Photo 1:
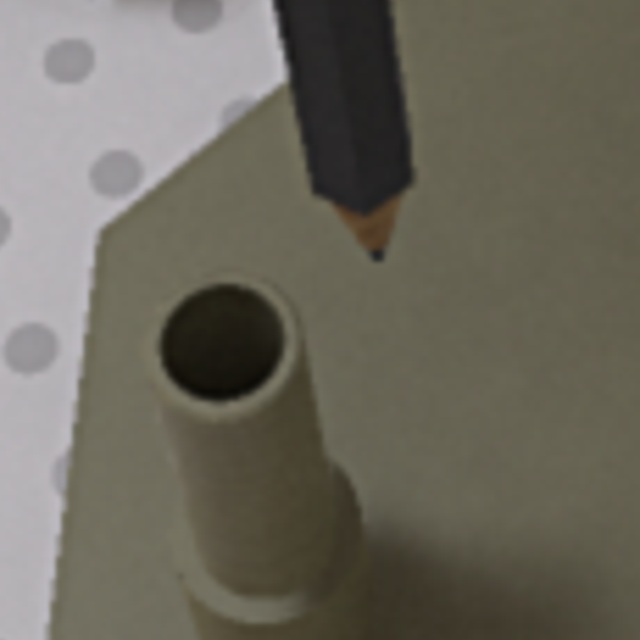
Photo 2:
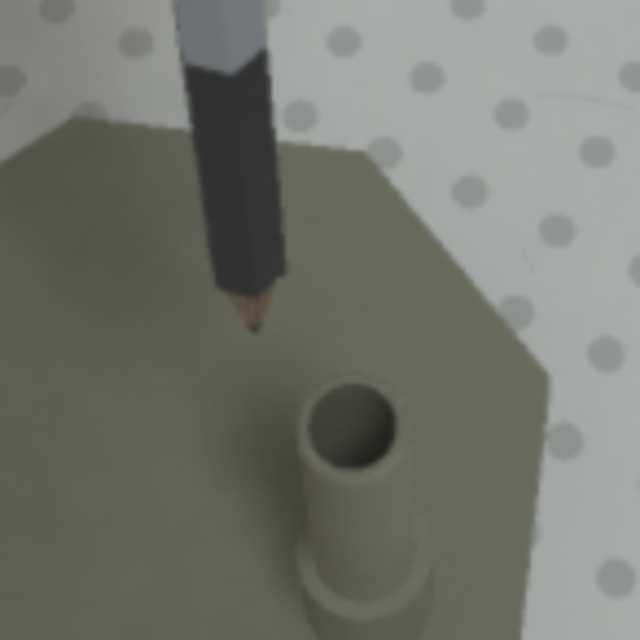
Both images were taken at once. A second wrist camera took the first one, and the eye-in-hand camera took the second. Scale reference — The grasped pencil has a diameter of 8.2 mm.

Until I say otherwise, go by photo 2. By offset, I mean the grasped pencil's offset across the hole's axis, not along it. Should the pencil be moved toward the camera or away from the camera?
toward the camera
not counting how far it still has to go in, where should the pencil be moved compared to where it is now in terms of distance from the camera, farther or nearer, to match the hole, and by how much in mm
nearer, 8.8 mm
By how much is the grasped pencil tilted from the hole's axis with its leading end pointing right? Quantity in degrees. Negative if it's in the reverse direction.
-1
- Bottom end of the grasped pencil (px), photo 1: [378, 257]
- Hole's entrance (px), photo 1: [222, 342]
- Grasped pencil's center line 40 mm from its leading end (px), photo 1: [334, 7]
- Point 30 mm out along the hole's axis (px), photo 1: [180, 166]
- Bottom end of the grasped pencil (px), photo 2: [255, 330]
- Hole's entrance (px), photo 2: [352, 426]
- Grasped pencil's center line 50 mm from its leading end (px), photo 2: [228, 96]
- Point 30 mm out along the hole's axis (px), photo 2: [341, 308]
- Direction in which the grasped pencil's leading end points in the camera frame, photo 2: [-0.02, 0.57, 0.82]
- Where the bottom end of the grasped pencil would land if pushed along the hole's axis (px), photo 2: [260, 360]
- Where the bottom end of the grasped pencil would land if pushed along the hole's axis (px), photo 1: [384, 302]
